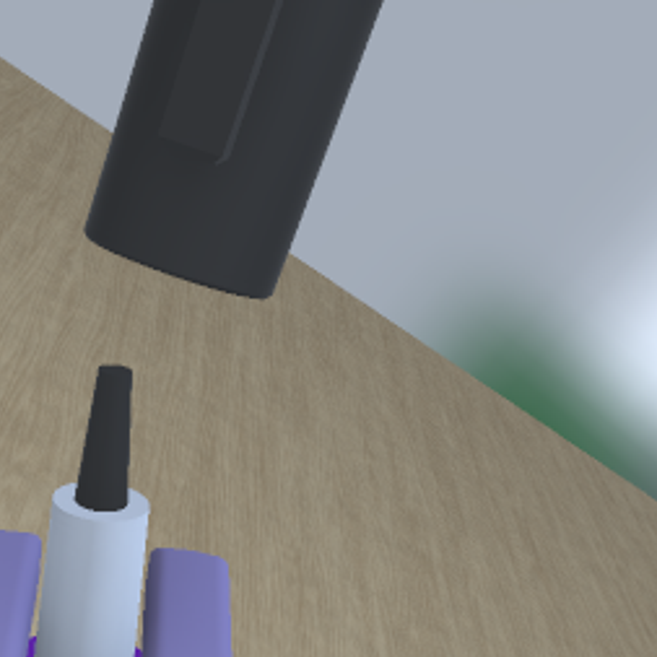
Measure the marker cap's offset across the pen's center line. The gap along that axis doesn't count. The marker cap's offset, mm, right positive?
3.6 mm

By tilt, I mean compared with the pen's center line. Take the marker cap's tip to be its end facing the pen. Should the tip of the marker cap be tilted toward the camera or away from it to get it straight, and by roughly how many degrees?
Away from the camera, 6.0°

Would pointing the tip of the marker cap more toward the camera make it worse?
Yes

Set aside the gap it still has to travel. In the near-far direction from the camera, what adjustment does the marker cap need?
Move it farther from the camera.

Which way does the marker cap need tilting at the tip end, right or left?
Right

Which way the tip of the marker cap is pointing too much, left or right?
It points too much to the left.

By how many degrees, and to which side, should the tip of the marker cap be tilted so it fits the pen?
12.0° to the right
